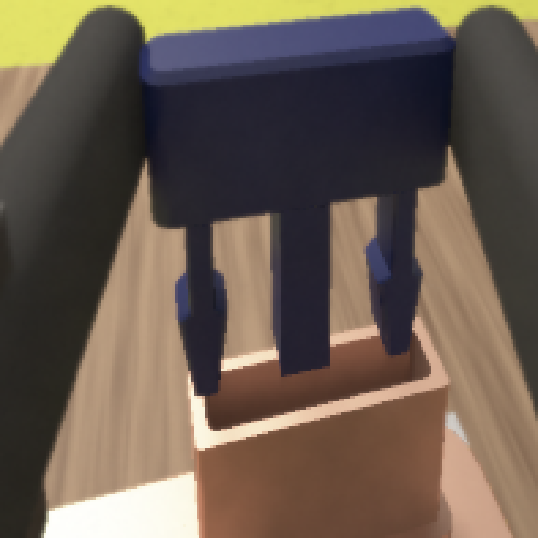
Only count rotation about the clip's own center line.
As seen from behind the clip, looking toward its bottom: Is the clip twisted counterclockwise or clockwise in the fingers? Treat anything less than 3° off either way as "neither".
counterclockwise
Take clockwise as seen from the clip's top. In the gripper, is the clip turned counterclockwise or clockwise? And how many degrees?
13° counterclockwise
